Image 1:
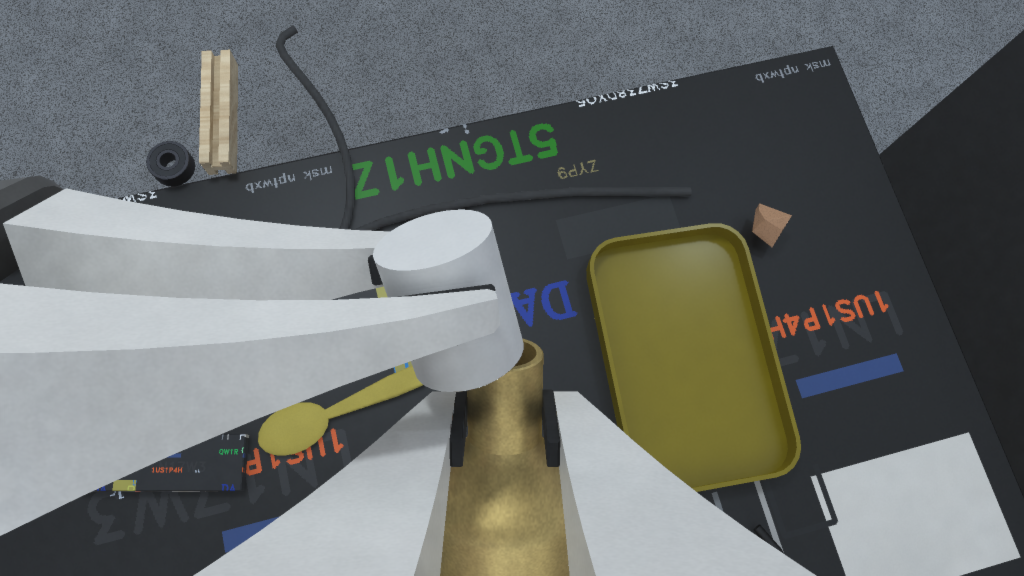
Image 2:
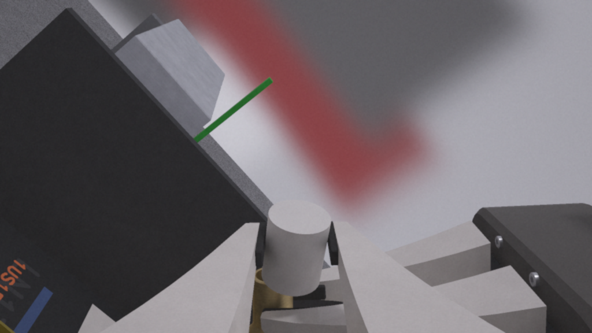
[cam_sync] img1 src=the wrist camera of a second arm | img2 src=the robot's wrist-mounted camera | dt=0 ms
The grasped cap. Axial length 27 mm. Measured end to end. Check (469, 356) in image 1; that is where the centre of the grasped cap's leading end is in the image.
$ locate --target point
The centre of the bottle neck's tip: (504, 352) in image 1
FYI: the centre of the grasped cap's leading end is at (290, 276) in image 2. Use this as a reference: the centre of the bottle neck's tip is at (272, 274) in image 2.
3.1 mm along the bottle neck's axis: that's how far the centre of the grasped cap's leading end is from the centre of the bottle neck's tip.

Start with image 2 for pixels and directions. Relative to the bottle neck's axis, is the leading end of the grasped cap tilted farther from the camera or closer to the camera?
farther
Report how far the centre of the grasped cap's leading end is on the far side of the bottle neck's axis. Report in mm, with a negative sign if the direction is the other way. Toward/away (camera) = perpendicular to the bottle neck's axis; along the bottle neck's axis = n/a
-8.1
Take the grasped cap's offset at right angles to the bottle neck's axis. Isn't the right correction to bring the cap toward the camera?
No
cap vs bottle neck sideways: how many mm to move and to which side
7.1 mm, left
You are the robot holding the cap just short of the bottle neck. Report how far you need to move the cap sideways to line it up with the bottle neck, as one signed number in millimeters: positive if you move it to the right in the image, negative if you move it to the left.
-7.1 mm
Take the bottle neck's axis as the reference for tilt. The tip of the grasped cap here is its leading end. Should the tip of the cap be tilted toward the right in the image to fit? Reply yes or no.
yes
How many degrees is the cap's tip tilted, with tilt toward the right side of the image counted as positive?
-7°
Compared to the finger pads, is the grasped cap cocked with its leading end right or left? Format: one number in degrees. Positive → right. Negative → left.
-8
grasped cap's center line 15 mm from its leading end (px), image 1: (449, 293)
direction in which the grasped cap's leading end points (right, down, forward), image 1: [0.23, 0.84, 0.50]
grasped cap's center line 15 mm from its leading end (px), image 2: (295, 243)
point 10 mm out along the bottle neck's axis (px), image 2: (272, 250)
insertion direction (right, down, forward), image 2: [0.00, 0.98, 0.21]
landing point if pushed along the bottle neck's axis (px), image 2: (290, 283)
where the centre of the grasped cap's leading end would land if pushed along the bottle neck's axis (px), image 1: (469, 370)
